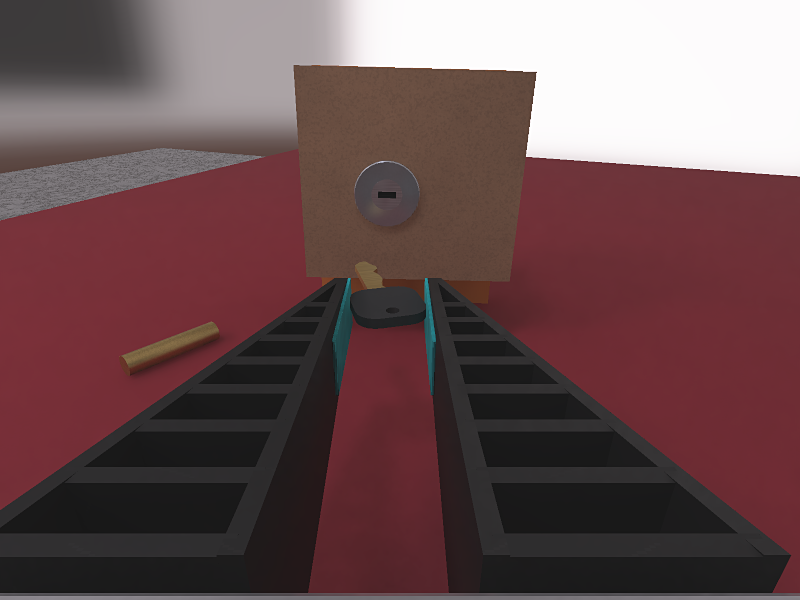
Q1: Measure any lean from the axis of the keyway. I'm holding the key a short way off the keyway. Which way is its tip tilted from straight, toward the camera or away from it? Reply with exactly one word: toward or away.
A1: away
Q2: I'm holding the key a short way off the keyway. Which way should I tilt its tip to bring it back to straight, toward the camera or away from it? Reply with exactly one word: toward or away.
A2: toward
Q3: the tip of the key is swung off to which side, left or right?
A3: left
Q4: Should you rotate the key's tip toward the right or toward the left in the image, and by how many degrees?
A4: Toward the right, 15°
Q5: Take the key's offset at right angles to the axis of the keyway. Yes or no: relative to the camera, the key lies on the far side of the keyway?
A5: Yes
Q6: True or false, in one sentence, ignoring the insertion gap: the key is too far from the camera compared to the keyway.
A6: True, it is too far from the camera.
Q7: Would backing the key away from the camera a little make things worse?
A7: Yes
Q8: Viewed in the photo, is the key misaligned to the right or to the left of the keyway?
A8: Left
